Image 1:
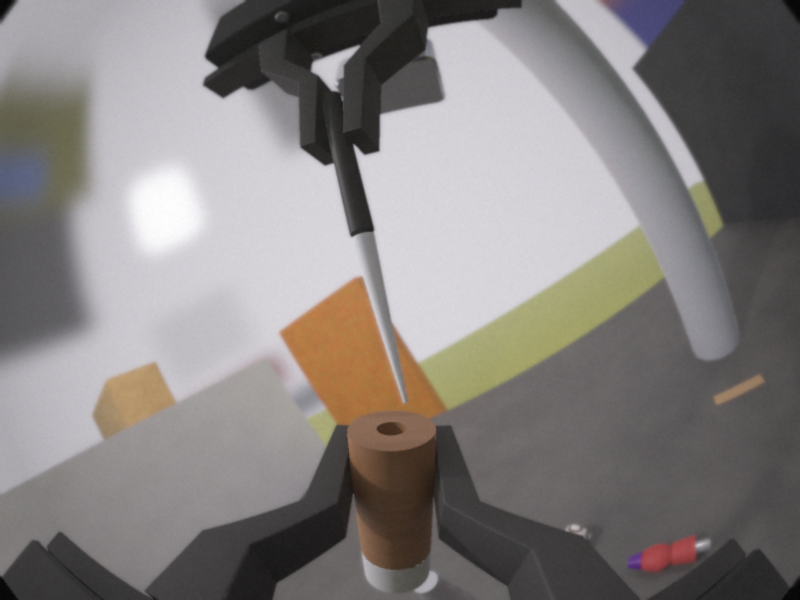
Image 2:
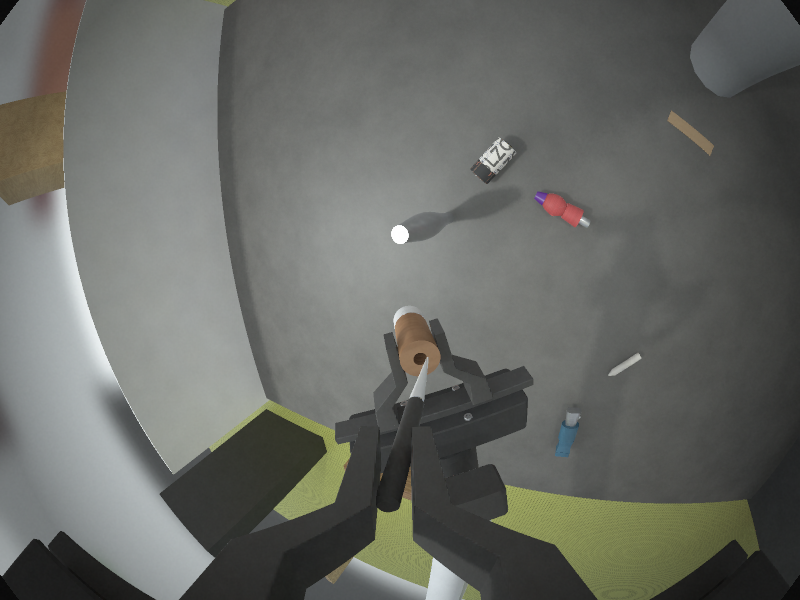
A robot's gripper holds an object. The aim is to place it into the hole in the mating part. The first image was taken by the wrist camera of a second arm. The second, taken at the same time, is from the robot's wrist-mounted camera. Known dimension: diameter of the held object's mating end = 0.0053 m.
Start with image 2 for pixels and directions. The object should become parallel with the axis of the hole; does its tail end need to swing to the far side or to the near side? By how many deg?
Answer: far side, 8.4°
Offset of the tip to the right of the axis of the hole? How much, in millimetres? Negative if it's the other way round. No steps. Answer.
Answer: 3.3
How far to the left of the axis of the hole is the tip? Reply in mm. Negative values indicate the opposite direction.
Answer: -3.3
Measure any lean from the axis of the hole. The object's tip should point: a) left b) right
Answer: a
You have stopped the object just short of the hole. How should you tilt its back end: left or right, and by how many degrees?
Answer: Right, 13.2°
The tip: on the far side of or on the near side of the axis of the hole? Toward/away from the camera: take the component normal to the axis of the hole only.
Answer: near side
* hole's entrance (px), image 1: (391, 428)
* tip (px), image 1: (405, 402)
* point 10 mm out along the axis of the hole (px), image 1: (390, 385)
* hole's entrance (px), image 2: (420, 358)
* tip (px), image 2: (427, 358)
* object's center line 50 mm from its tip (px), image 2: (409, 424)
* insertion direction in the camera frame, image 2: [-0.08, -0.29, 0.95]
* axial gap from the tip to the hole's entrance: 5.2 mm
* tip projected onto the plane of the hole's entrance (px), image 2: (425, 352)
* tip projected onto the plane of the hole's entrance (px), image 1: (406, 423)
